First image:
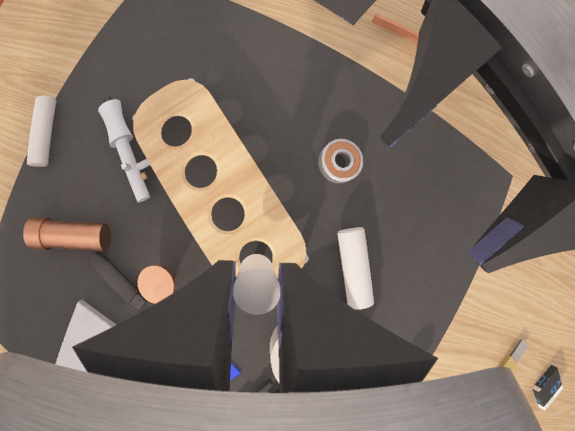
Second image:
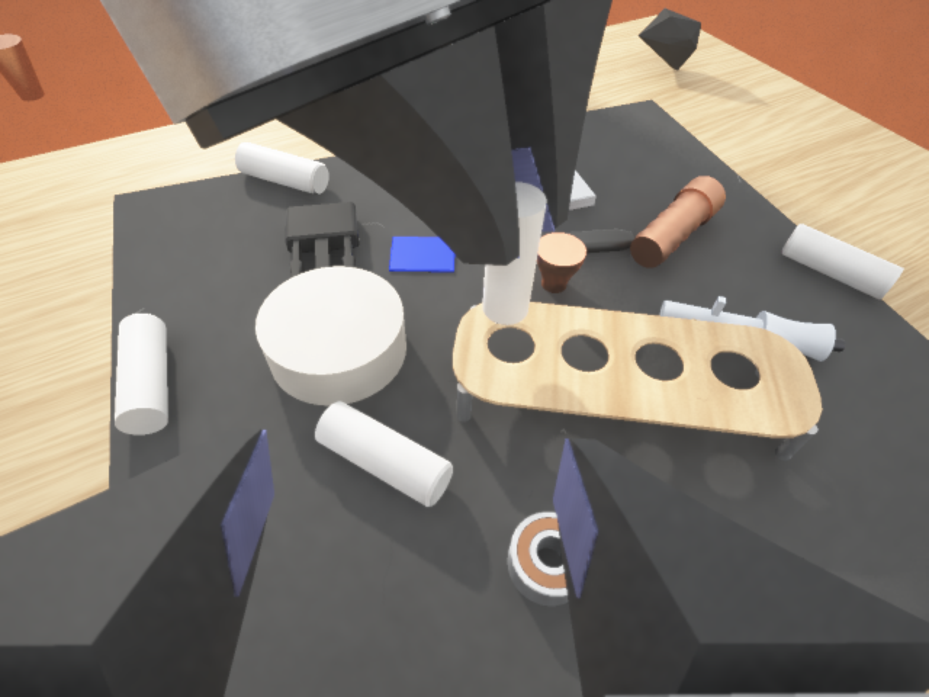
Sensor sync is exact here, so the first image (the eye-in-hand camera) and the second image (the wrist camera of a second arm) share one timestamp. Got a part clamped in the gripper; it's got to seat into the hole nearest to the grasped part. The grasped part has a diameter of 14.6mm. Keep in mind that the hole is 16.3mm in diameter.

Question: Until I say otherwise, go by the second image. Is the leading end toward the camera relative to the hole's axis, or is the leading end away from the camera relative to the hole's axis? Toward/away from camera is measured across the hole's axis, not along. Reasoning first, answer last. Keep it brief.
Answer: Leading end at (505, 309), hole at (511, 342)
Gap along the axis ≈ 13.8 mm
Pushed straight in, it lands at (502, 337)
Its miss has a component of 4.0 px away from the camera
Scale that way ≈ 2.27 px/mm
Offset = 4.0 / 2.27 = 1.8 mm
Answer: Away
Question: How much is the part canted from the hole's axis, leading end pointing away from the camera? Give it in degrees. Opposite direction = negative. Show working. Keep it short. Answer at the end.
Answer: Leading end at (505, 309)
30 mm back along its center line: (513, 236)
If it were straight, that would be at (513, 235)
The difference has a component of 0.8 px toward the camera
At about 2.34 px/mm, that's 0.8 / 2.34 = 0.3 mm
Its back end leans asin(0.3 / 30) = 1° that way, so its leading end points away from the camera
Answer: 1
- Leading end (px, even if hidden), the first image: (256, 270)
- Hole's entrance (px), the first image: (256, 257)
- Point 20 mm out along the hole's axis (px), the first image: (255, 263)
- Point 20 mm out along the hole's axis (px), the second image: (517, 301)
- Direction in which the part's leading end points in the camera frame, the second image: [-0.03, 0.61, 0.79]
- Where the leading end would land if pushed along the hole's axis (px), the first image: (256, 265)
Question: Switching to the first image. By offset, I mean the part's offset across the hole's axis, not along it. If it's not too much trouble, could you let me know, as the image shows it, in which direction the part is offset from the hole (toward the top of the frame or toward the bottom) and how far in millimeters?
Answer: Toward the bottom of the frame, 3.8 mm
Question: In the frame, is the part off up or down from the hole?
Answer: down
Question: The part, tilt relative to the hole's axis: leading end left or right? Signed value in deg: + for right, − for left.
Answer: 0
